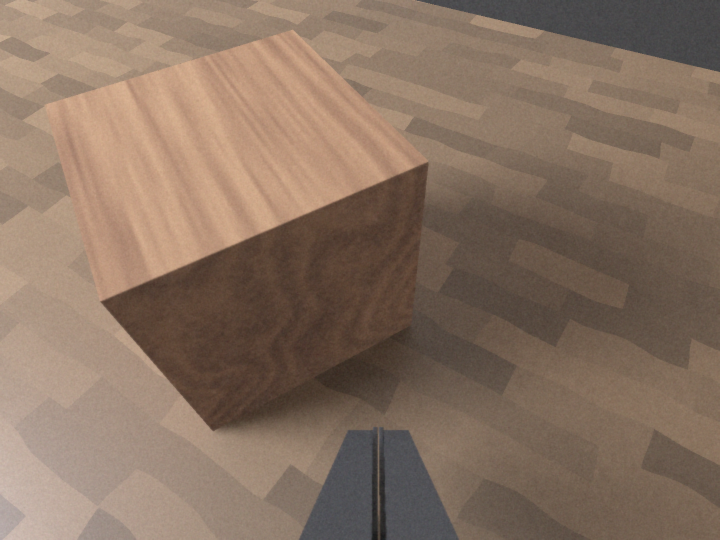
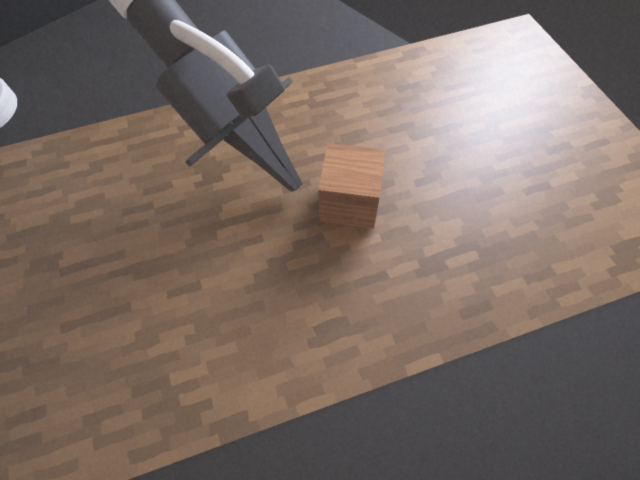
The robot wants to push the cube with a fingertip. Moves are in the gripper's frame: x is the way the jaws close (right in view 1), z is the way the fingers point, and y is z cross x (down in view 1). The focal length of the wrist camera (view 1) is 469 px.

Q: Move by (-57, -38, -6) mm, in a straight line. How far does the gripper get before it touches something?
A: About 33 mm

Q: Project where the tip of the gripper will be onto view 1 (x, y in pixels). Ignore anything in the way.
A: (16, 267)

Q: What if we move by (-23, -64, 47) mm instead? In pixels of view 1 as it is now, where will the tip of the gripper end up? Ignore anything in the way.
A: (284, 111)
